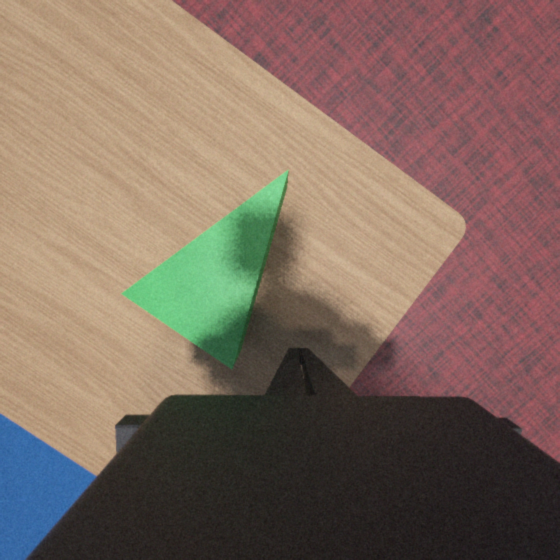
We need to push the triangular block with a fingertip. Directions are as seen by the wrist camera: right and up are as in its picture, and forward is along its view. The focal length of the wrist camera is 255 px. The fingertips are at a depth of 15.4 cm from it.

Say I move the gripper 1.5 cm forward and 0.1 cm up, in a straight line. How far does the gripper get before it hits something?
About 0.7 cm

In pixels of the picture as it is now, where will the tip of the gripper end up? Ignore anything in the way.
[296, 342]

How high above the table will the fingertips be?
-1.0 cm

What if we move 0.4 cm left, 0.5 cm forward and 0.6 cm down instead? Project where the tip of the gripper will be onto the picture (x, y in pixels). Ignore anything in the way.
[291, 358]

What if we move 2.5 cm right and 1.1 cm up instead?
[340, 331]
